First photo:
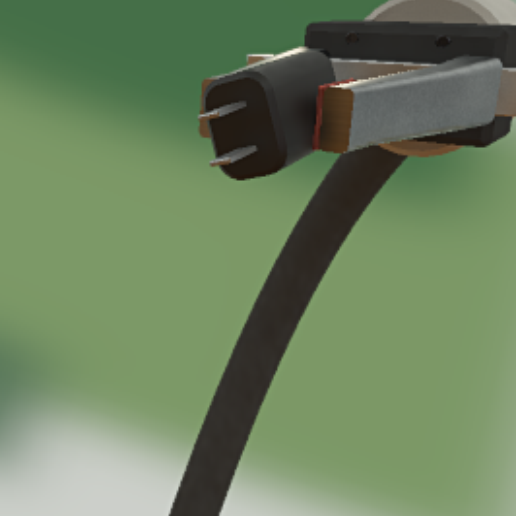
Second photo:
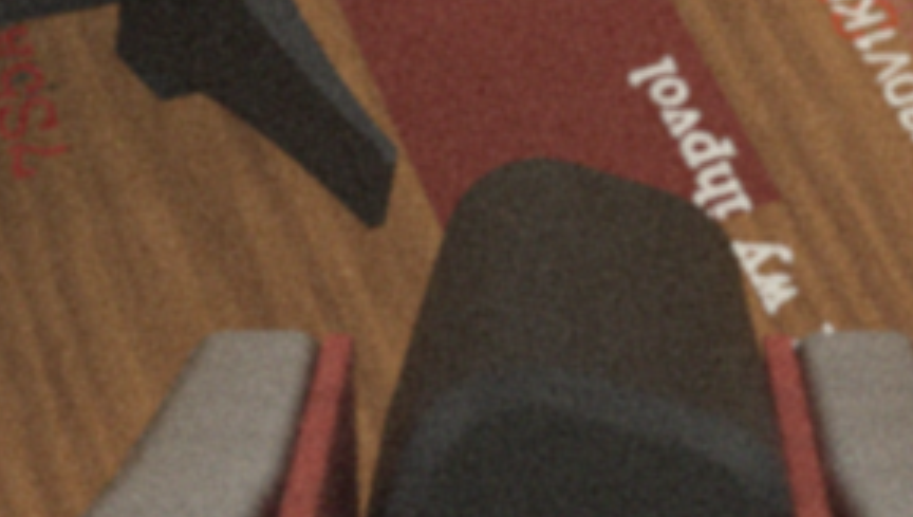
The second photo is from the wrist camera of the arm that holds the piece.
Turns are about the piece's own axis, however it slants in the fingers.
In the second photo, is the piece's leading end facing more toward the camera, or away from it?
away
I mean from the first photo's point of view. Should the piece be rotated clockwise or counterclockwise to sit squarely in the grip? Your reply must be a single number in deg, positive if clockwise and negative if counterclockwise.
18
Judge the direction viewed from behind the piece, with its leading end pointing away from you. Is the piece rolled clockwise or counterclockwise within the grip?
clockwise
